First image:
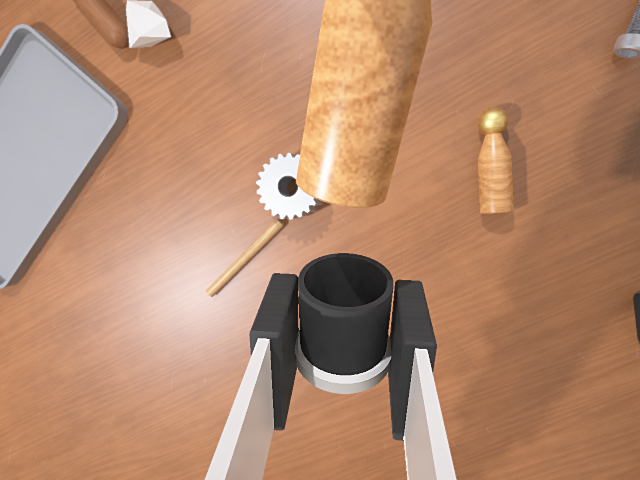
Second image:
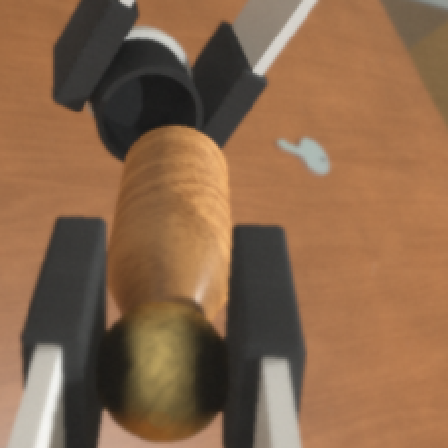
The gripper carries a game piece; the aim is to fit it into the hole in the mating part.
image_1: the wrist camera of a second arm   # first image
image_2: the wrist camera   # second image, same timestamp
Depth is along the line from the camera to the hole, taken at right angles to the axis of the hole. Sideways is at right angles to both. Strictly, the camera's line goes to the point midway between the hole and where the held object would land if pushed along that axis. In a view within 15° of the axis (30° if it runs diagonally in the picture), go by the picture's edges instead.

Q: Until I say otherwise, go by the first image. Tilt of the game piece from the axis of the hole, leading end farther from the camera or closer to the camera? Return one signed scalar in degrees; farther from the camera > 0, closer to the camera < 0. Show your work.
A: If it were straight, the game piece would be seen about 65° from end-on
It's seen about 71° from end-on
Its tail end leans 71 - 65 = 6° farther from the camera, so its leading end points closer to the camera
Final answer: -6

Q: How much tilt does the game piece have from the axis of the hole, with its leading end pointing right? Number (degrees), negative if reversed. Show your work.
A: Leading end at (340, 190)
30 mm back along its center line: (376, 22)
If it were straight, that would be at (345, 20)
The difference has a component of 31.5 px right
At about 6.11 px/mm, that's 31.5 / 6.11 = 5.2 mm
Its tail end leans asin(5.2 / 30) = 10° that way, so its leading end points left
Final answer: -10
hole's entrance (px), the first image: (345, 279)
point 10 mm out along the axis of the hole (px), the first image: (347, 241)
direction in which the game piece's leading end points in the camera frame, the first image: [-0.18, 0.88, 0.44]
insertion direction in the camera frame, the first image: [0.00, 0.85, 0.53]
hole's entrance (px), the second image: (150, 119)
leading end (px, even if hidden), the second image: (174, 173)
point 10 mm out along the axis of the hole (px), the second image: (158, 139)
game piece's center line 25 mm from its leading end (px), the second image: (170, 249)
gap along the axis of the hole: 21.5 mm
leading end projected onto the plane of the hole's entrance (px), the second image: (155, 125)
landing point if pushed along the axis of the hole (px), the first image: (338, 277)
